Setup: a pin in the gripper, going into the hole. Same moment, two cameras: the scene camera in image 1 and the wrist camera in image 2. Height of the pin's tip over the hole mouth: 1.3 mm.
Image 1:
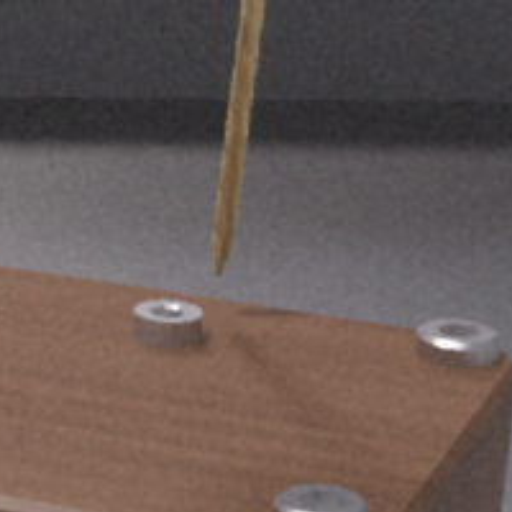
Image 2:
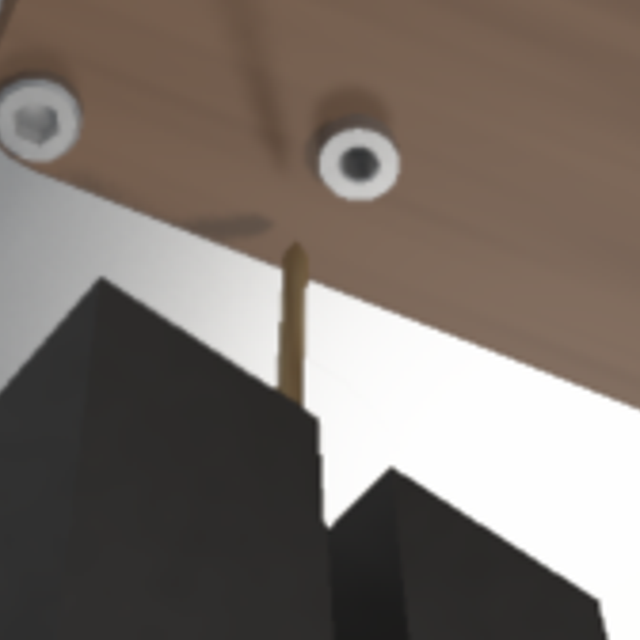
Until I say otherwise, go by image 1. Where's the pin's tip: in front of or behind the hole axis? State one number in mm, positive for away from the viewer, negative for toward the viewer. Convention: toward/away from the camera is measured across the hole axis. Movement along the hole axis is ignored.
6.1
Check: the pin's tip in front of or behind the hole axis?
Behind
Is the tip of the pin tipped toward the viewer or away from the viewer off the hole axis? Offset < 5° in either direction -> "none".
Away
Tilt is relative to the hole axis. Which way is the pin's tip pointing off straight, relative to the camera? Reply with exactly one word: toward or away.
away
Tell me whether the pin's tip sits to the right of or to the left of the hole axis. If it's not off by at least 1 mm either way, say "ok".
Right
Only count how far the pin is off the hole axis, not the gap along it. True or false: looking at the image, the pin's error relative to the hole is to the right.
True
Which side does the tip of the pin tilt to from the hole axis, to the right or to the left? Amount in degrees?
3° left
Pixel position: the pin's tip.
(218, 275)
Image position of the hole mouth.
(168, 311)
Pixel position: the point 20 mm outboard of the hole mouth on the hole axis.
(185, 73)
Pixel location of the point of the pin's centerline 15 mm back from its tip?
(239, 108)
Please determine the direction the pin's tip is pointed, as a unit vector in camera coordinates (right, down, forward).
[-0.04, 0.84, 0.55]
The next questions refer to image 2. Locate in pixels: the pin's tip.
(296, 242)
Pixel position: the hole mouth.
(359, 164)
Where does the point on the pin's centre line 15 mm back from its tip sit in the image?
(291, 343)
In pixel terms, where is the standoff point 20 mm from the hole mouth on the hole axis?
(373, 329)
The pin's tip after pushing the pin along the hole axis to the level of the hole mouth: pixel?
(296, 232)
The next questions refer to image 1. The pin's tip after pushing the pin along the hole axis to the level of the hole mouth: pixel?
(217, 290)
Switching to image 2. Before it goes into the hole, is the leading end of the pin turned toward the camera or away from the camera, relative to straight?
away
